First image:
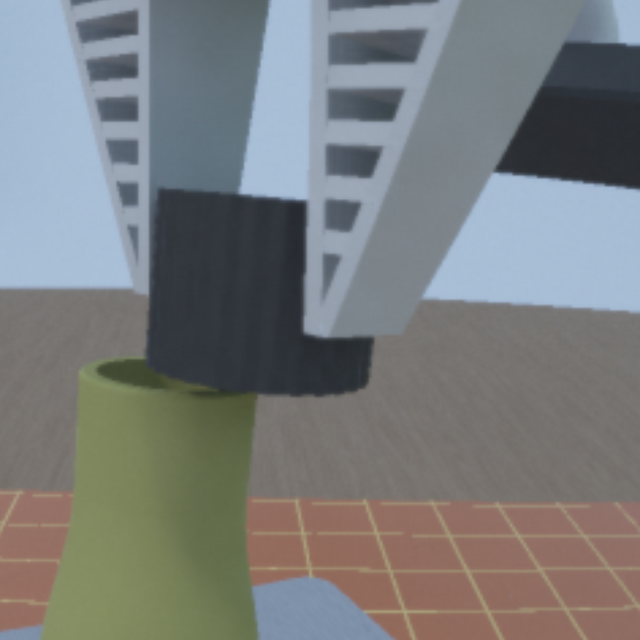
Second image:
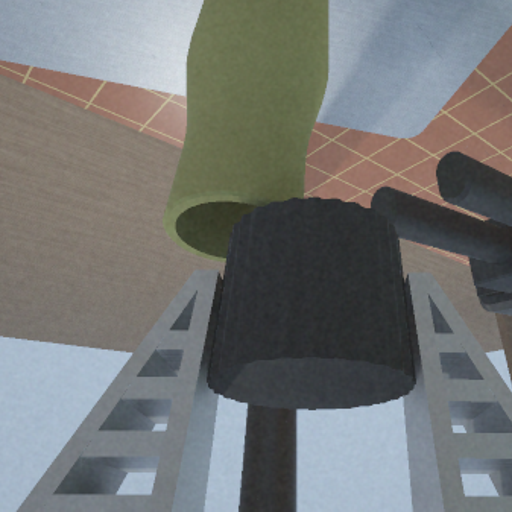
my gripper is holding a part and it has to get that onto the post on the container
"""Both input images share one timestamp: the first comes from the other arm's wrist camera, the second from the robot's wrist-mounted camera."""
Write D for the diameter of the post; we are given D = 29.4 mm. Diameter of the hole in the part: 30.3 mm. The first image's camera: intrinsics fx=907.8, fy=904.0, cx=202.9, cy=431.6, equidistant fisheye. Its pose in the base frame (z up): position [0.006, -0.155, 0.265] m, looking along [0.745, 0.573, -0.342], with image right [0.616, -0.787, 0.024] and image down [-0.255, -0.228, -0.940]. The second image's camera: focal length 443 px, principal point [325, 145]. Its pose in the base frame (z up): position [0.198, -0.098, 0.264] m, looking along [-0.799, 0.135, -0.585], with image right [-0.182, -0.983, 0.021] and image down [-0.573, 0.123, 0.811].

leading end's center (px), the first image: [257, 369]
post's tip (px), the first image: [169, 373]
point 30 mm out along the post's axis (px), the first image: [183, 190]
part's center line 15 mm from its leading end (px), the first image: [266, 271]
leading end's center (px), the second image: [314, 244]
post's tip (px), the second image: [233, 233]
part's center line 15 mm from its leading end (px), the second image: [313, 319]
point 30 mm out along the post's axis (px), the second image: [208, 390]
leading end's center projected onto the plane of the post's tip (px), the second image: [315, 227]
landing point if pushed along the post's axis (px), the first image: [254, 395]
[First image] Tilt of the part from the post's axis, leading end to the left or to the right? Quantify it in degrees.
0 degrees
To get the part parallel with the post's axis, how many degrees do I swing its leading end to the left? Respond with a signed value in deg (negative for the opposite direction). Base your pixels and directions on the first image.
0
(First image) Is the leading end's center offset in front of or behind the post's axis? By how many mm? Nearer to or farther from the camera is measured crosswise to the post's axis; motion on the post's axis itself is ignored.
11.0 mm in front
